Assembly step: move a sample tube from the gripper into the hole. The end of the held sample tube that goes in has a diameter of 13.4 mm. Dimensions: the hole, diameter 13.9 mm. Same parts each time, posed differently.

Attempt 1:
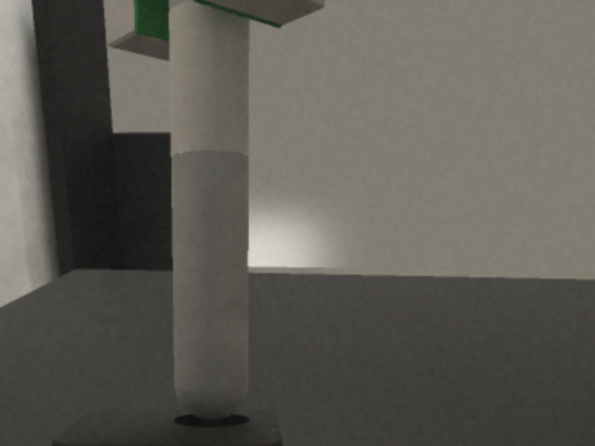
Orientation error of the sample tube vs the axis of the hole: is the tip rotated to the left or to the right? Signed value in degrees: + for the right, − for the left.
0.0
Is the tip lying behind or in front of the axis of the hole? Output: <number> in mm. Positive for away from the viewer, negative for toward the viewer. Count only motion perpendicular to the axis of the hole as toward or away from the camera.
0
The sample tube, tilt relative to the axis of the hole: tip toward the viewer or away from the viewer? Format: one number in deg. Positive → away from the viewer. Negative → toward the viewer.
0.0
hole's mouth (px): (211, 419)
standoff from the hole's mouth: 0 mm

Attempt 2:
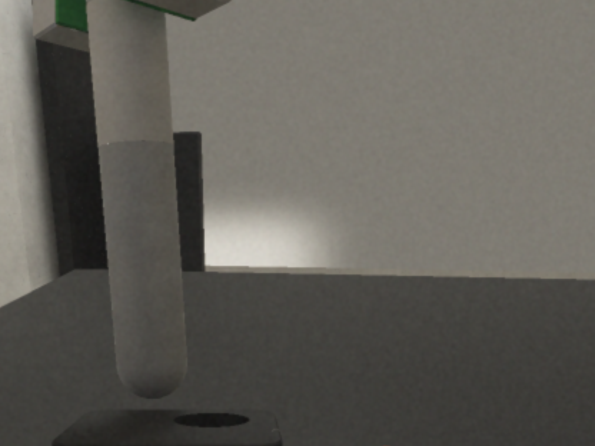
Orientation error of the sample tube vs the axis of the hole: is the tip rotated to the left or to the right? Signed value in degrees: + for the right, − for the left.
3.0
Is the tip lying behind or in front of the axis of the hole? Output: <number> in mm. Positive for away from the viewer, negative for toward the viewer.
8
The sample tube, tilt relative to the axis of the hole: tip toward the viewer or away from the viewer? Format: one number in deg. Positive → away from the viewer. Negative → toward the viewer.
1.8
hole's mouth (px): (211, 419)
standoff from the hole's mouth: 3 mm

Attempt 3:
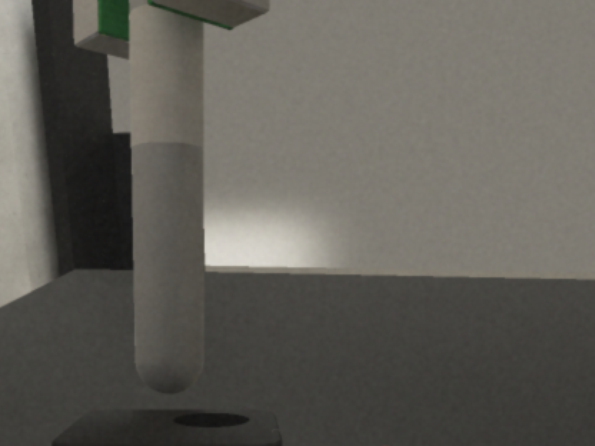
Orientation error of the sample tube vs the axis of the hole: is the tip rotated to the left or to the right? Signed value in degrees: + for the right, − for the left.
-0.3
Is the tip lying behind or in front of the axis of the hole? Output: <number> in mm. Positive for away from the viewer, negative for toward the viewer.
10
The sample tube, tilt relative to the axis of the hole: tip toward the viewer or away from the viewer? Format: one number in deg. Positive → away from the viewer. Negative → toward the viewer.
-0.4
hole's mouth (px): (211, 419)
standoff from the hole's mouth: 3 mm

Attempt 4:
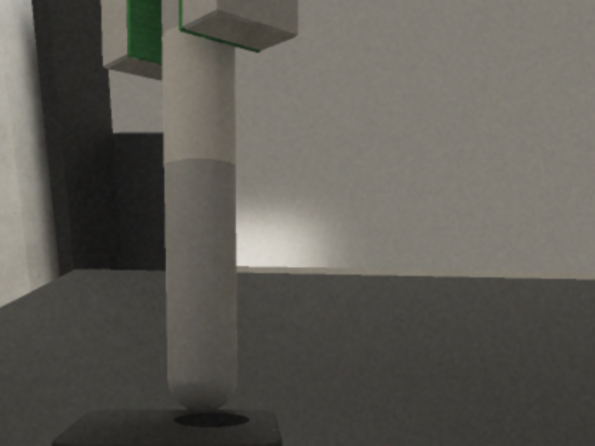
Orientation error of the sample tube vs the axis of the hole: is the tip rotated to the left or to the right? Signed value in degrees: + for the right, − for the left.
0.2
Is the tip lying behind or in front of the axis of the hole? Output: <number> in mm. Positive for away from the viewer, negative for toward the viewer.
7
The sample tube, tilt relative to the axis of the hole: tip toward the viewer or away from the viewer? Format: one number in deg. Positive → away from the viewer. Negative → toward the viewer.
-4.0
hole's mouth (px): (211, 419)
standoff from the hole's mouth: 0 mm
